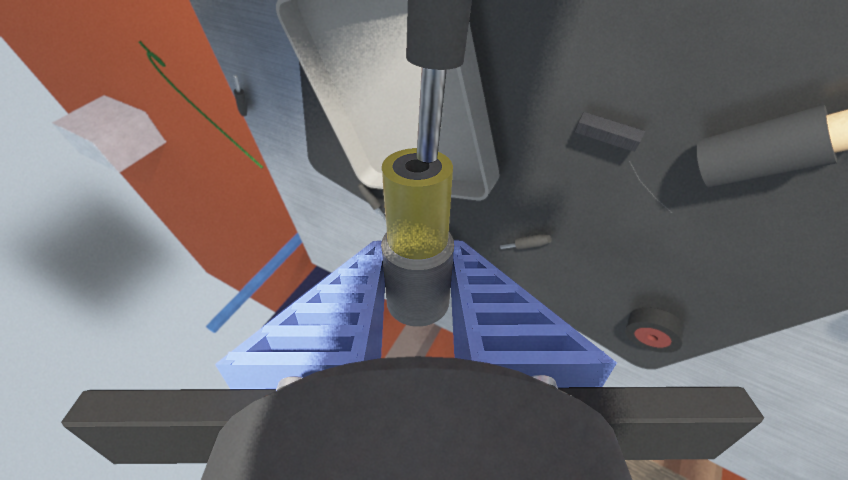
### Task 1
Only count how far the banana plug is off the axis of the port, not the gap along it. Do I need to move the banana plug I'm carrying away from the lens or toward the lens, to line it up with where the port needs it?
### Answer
I need to move it away from the lens.

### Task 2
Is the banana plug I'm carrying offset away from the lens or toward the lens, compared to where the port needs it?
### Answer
It's offset toward the lens.

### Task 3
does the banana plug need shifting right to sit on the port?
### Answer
no

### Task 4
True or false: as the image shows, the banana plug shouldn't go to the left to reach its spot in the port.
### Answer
False

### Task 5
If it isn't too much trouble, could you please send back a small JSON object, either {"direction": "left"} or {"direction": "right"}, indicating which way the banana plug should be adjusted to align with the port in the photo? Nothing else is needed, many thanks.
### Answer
{"direction": "left"}

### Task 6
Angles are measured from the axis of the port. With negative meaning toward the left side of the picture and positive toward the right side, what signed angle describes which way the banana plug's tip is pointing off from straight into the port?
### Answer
-3°

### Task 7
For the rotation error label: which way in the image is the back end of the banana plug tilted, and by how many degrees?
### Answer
Right, 3°

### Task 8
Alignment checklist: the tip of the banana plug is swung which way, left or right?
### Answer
left
